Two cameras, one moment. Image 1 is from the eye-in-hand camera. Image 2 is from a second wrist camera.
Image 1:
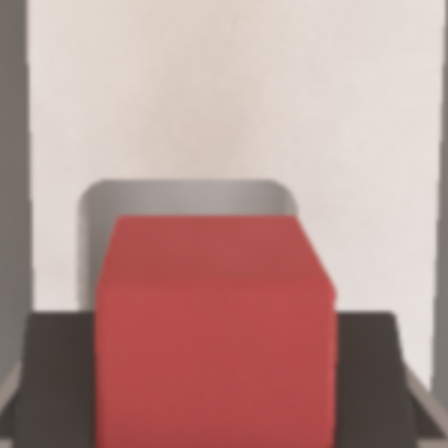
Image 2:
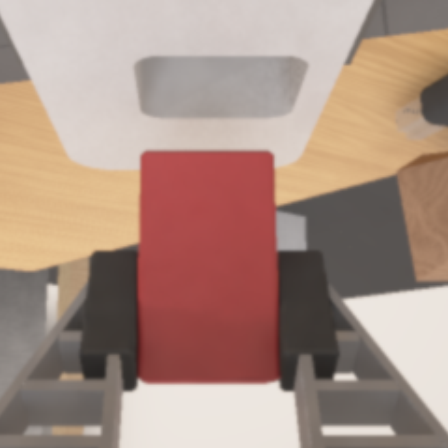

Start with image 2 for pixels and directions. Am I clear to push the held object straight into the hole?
Yes. It's lined up and straight, so slide it straight in.
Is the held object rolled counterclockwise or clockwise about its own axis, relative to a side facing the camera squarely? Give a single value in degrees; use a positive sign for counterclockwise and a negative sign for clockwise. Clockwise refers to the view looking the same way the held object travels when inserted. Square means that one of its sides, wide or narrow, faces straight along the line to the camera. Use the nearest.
-1.4
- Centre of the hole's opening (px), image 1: (187,288)
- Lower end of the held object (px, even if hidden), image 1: (207,303)
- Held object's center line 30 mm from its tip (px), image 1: (213,376)
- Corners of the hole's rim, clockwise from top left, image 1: (75,178), (299,178), (295,394), (78,394)
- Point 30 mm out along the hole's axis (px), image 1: (188,350)
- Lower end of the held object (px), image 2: (205,168)
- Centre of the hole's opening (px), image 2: (218,90)
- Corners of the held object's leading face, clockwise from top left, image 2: (144,150), (270,150), (259,184), (149,184)
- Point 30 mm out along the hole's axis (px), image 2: (220,256)
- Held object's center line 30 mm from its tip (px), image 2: (206,342)
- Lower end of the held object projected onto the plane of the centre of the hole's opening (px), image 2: (205,92)
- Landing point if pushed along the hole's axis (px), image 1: (204,278)
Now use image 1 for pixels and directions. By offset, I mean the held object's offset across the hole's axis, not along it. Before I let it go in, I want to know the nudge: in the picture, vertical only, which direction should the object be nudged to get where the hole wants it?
Down
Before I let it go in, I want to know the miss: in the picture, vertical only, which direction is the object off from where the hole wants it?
Up
